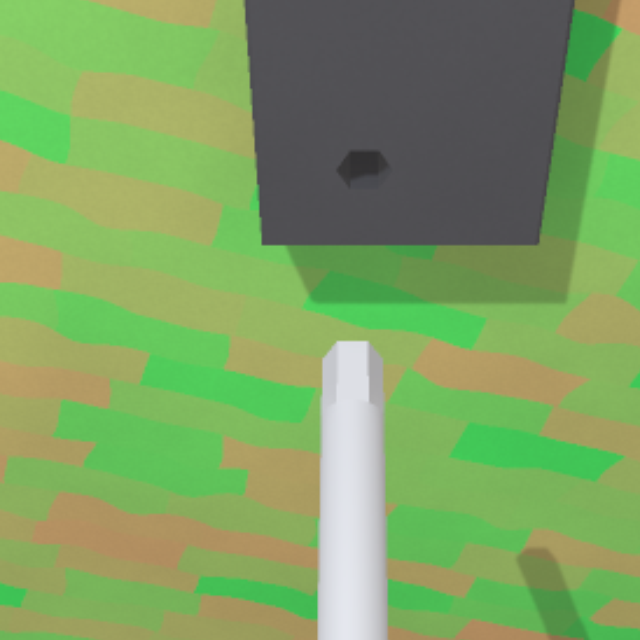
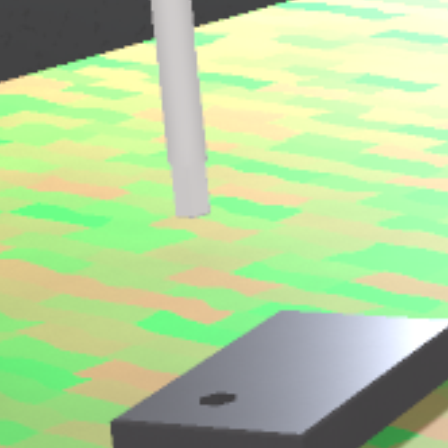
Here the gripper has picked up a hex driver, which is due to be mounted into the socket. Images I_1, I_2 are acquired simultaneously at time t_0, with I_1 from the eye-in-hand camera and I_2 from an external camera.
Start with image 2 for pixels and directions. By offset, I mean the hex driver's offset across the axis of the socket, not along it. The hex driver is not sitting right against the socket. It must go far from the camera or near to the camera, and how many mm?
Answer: Near to the camera, by 2 mm.

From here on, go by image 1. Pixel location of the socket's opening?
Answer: (364, 170)

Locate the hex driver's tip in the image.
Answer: (352, 356)

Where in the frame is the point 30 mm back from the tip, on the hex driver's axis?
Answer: (352, 562)

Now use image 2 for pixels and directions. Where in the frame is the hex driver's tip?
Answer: (193, 213)

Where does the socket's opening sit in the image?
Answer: (217, 399)

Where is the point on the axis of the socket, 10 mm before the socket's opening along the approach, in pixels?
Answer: (212, 348)

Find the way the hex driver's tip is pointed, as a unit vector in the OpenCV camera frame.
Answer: [0.08, 0.97, 0.21]

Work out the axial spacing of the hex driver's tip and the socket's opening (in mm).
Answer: 36 mm

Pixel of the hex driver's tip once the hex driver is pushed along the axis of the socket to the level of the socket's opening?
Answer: (212, 397)

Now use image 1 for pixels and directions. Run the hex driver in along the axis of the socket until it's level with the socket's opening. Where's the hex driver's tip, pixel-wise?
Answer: (352, 164)

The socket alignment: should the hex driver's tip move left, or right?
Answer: right

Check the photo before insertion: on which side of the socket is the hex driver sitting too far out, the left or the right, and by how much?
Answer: The left, 2 mm

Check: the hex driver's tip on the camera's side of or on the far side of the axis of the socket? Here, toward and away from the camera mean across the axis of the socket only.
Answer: camera's side
